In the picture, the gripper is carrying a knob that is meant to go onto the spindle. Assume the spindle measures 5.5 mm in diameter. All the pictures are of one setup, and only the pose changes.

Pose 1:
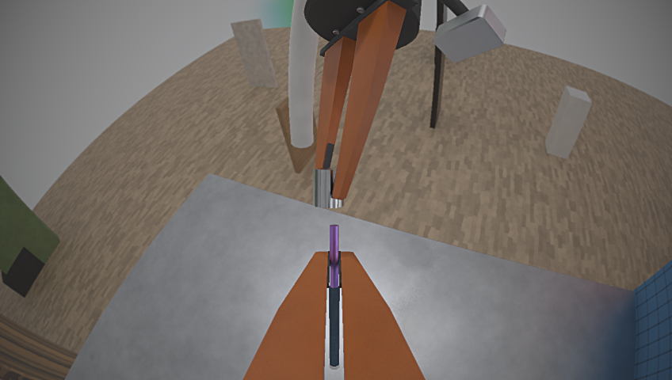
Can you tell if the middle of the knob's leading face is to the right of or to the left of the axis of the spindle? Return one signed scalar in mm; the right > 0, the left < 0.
-3.4
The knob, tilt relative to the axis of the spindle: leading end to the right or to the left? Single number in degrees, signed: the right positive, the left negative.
-1
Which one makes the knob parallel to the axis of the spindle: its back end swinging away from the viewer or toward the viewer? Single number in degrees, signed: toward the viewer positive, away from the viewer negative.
-4
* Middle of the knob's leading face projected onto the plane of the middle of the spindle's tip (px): [328, 226]

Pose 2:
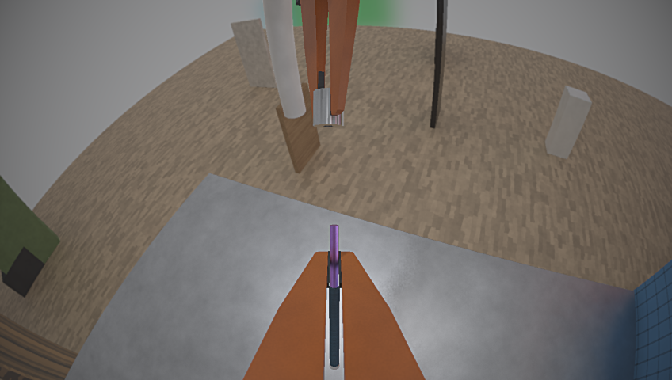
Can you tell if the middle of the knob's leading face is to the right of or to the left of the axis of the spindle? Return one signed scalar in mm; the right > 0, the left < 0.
-3.6
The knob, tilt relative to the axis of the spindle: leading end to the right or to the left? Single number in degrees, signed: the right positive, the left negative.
0
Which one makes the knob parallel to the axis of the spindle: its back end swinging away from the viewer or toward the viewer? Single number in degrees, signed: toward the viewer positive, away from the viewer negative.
0
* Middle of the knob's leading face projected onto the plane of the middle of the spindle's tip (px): [328, 225]

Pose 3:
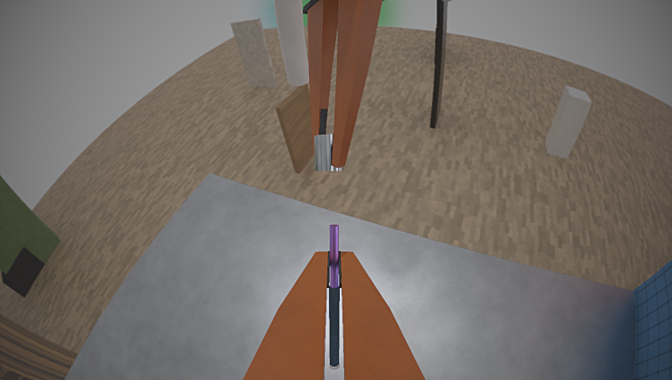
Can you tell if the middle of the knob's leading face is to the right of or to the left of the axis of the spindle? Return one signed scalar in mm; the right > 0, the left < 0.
-2.8
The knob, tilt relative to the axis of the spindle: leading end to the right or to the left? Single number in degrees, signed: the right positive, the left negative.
1
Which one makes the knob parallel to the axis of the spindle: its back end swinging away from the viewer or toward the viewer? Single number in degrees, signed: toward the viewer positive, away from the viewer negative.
0
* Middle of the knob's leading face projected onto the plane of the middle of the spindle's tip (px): [329, 223]

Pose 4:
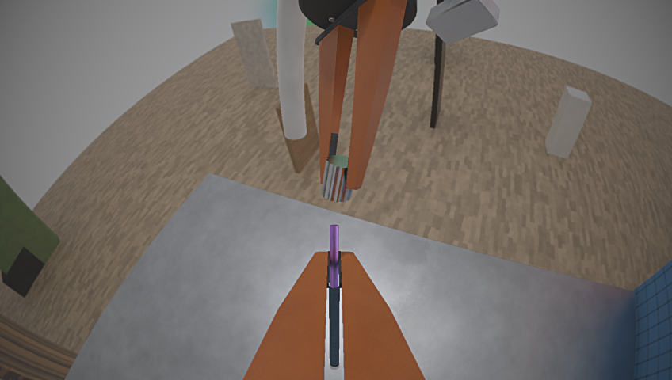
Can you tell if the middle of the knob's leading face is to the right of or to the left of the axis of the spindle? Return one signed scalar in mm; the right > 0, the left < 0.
1.1
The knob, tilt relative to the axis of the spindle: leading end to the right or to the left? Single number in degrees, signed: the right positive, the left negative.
-9
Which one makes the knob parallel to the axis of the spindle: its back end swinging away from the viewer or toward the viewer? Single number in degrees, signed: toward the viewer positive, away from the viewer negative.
-24
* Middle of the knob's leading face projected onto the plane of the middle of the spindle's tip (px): [336, 225]

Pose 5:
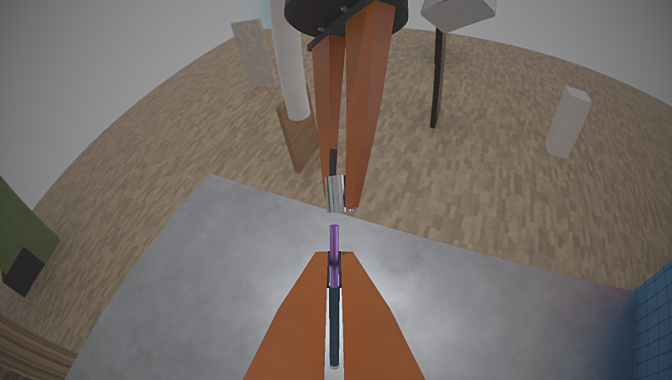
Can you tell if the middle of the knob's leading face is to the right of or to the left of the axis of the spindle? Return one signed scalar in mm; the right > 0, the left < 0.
4.6
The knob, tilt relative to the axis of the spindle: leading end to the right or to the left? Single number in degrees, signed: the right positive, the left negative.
5
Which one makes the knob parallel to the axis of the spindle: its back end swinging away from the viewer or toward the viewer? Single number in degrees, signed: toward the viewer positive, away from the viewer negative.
9
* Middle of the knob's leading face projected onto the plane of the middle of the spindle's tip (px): [342, 224]

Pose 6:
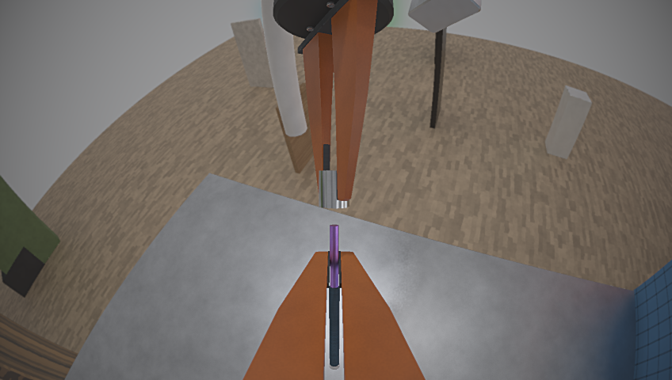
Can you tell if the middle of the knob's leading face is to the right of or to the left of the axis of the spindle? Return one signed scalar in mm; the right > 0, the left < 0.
0.0
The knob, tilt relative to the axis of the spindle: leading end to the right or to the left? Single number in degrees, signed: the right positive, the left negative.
0
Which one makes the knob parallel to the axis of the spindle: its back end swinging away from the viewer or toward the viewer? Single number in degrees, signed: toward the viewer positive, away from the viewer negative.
0
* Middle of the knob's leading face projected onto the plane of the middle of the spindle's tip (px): [334, 225]

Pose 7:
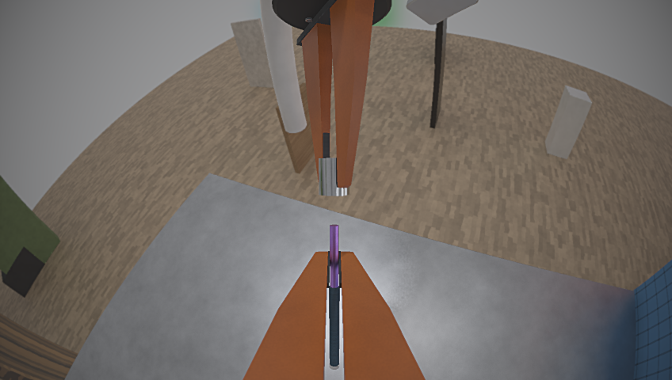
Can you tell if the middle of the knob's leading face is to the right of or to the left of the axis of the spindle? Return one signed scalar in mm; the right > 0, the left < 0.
0.0
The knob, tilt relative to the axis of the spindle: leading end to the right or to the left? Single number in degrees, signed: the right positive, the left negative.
0
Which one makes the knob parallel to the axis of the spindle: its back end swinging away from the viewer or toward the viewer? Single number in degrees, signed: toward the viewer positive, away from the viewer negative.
0
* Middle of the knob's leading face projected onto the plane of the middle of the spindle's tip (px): [334, 225]

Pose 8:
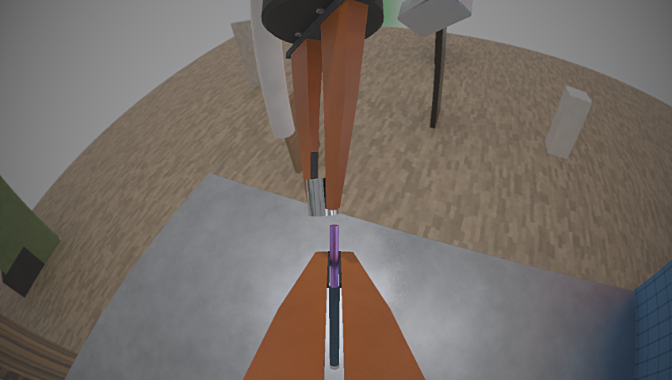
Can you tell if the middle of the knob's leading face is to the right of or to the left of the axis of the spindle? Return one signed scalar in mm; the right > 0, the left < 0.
-6.2
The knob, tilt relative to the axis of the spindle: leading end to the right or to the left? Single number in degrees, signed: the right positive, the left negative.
4
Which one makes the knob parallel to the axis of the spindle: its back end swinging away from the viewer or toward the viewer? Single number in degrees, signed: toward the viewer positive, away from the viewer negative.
4
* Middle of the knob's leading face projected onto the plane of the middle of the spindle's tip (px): [323, 226]
